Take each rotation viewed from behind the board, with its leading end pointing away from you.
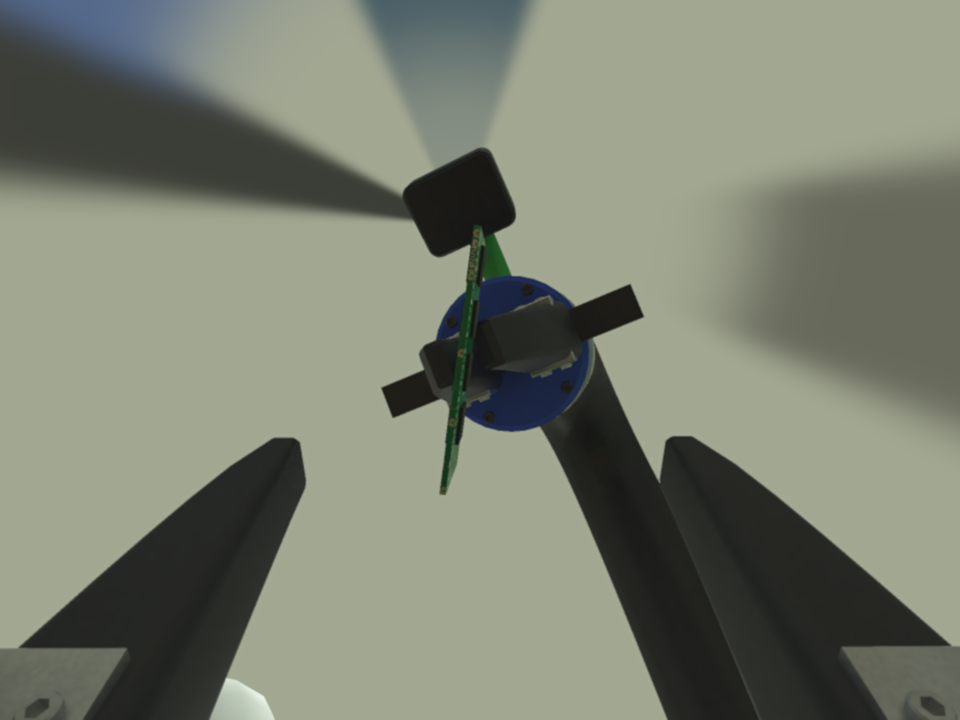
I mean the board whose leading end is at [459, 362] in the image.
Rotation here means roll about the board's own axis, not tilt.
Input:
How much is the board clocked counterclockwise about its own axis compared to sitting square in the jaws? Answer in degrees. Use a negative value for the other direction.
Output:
30.3

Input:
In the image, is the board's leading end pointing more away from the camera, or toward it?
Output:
Toward

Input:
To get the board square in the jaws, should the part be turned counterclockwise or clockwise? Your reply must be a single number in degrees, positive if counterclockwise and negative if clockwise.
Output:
-30.3
